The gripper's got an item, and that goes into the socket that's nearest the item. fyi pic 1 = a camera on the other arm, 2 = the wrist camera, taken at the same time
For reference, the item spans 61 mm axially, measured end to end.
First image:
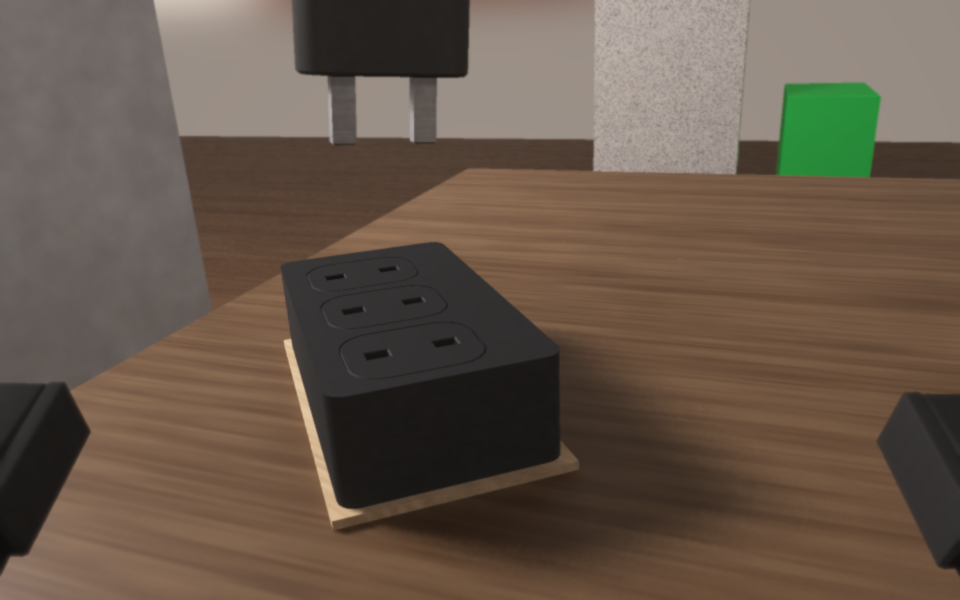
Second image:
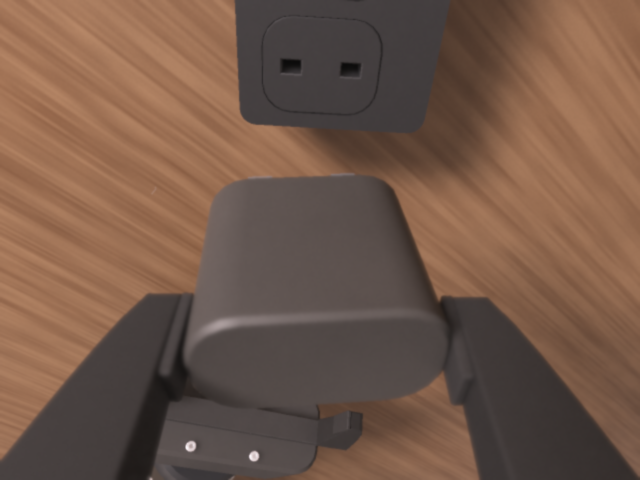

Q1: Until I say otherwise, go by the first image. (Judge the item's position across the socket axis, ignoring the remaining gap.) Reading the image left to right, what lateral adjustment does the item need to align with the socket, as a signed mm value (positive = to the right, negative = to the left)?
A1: +2.8 mm
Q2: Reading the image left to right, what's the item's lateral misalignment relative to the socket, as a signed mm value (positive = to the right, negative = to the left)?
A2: -2.8 mm
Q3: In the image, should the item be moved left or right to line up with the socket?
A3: Right
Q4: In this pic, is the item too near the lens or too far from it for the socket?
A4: Too near
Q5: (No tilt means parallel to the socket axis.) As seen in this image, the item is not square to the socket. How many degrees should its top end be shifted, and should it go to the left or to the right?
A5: 4.6 degrees, to the left
